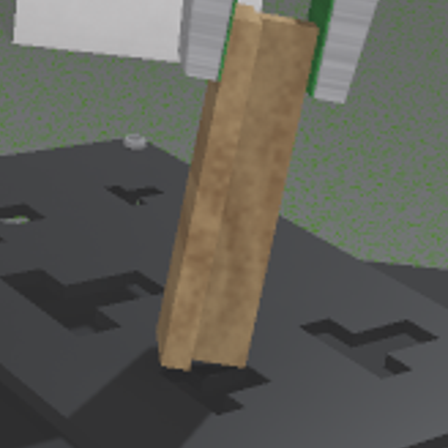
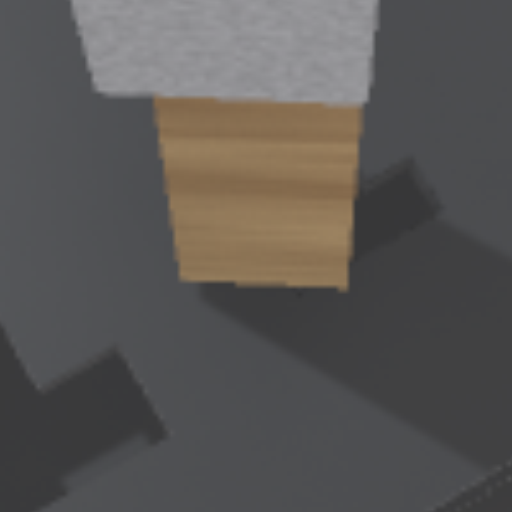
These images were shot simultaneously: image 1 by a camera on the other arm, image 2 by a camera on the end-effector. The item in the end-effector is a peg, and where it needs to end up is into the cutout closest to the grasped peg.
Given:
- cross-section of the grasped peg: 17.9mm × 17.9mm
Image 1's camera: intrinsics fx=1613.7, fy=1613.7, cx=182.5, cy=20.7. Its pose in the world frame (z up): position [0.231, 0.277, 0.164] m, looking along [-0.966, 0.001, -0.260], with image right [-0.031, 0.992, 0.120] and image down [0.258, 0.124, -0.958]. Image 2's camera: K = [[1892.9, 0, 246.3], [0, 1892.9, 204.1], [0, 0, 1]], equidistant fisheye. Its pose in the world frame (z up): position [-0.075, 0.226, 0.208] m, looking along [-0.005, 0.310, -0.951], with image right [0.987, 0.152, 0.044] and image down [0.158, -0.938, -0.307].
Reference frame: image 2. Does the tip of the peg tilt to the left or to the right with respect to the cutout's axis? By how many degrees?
Right, 5 degrees
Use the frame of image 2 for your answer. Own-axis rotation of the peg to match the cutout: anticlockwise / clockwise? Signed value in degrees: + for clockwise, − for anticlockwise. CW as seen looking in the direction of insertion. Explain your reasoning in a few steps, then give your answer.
Across its tip, its midline runs from (186, 203) to (350, 211)
Matched to the cutout, that would run from (197, 247) to (337, 168)
So it's rolled about 35° clockwise
So: -35
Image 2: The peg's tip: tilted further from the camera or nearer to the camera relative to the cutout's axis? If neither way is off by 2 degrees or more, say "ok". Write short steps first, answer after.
If it were straight, the peg would be seen about 18° from end-on
It's seen about 23° from end-on
Its upper end leans 23 - 18 = 5° further from the camera, so its tip points nearer to the camera
So: Nearer
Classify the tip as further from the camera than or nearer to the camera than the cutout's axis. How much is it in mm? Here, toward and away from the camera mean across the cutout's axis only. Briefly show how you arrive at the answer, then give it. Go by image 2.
Image 2: tip at (268, 207), cutout at (327, 179)
Image 1: tip at (201, 354), cutout at (224, 383)
Let g be the gap along the axis, d the offset away from image 2's camera, and s the offset to the right in image 2
s ≈ -5.6 mm
In image 2 it looks -4.6 mm out along the axis: 0.33 g + 0.94 d + 0.04 s = -4.6
In image 1 it looks 4.9 mm out along the axis: 0.89 g - 0.46 s = 4.9
Solving: g = 2.6 mm, d = -5.6 mm
So: Nearer, 5.6 mm
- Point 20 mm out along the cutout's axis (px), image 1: (236, 293)
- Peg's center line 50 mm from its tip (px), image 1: (250, 124)
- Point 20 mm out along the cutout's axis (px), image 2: (343, 116)
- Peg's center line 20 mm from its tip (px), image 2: (266, 129)
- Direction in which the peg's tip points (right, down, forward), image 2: [0.02, 0.39, 0.92]
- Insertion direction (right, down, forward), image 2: [-0.04, 0.31, 0.95]
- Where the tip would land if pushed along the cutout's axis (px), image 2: (267, 214)
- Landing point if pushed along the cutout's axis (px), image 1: (199, 366)
